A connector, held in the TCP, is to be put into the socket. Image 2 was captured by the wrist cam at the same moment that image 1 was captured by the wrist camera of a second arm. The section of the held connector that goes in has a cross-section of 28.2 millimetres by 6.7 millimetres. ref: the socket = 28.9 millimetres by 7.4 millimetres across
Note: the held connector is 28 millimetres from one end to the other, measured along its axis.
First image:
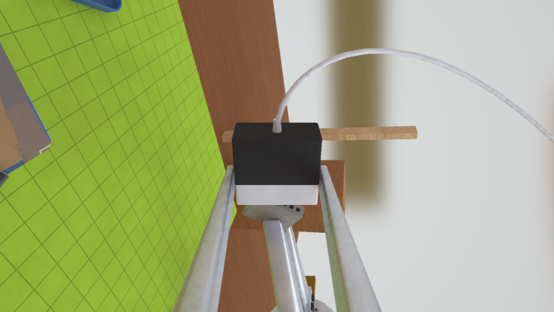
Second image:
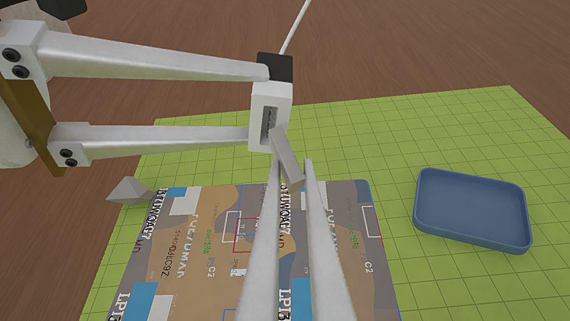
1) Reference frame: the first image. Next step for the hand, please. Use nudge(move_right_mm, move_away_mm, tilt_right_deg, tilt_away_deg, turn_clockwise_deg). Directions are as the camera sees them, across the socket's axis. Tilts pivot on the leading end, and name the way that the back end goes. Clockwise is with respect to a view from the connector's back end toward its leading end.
nudge(-2.4, -3.6, 21, -29, 12)
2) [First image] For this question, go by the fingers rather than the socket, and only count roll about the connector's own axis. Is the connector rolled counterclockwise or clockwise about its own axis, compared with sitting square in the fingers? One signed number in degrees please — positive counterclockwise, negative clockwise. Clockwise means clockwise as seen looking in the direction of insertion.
-3
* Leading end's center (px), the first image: (281, 202)
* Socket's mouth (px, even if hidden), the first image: (276, 193)
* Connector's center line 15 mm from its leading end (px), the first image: (272, 211)
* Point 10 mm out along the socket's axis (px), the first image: (276, 208)
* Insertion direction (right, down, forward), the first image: [0.00, -0.87, -0.49]
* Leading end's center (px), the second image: (274, 136)
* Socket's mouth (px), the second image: (268, 127)
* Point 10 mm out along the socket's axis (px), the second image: (267, 140)
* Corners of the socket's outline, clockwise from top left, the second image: (263, 105), (278, 107), (272, 146), (259, 144)
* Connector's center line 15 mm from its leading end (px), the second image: (286, 163)
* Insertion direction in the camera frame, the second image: [0.02, -0.76, 0.65]
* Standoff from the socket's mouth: 8.9 mm
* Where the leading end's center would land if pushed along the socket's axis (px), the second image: (275, 124)
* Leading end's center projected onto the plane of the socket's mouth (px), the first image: (281, 189)
